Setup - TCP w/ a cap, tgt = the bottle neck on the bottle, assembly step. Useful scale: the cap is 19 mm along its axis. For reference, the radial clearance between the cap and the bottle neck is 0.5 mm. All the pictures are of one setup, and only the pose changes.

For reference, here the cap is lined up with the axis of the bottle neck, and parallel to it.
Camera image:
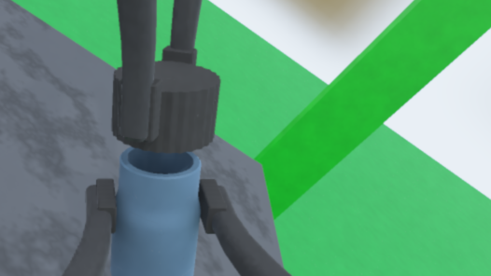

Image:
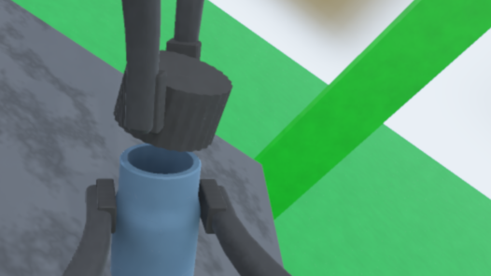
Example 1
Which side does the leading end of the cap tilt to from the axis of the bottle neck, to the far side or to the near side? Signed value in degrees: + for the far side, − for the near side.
+4
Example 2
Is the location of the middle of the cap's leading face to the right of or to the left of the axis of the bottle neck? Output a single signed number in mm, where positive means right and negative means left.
0
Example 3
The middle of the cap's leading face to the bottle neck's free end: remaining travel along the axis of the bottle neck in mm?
12 mm

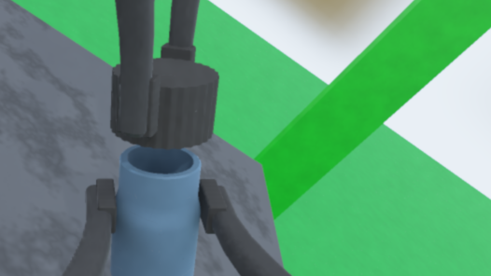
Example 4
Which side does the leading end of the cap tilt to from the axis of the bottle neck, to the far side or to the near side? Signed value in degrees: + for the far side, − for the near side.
-1
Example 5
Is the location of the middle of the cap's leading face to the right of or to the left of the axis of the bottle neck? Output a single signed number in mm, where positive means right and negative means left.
0
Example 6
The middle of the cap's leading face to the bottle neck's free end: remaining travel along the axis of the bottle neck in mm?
11 mm
